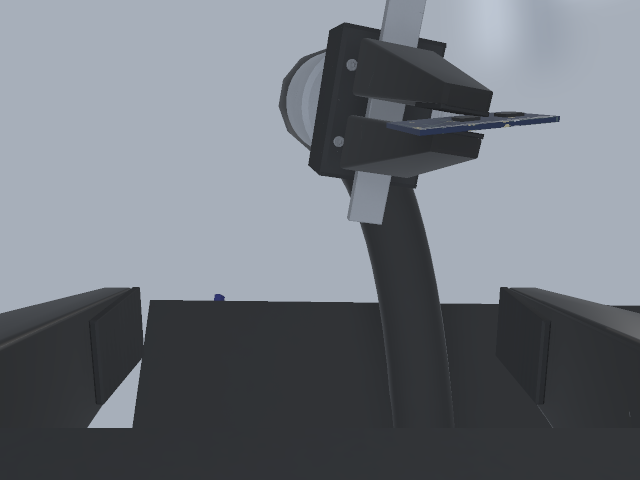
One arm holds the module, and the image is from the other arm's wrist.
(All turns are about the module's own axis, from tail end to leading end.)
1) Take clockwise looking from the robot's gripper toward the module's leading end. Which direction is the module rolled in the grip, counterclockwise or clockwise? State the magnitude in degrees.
14.0° clockwise

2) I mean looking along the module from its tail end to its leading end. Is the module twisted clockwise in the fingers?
Yes
